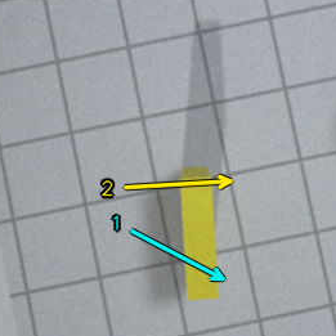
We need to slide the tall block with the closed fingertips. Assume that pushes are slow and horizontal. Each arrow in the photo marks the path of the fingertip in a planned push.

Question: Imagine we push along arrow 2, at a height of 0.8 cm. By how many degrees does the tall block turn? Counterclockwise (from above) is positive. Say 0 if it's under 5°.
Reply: -52
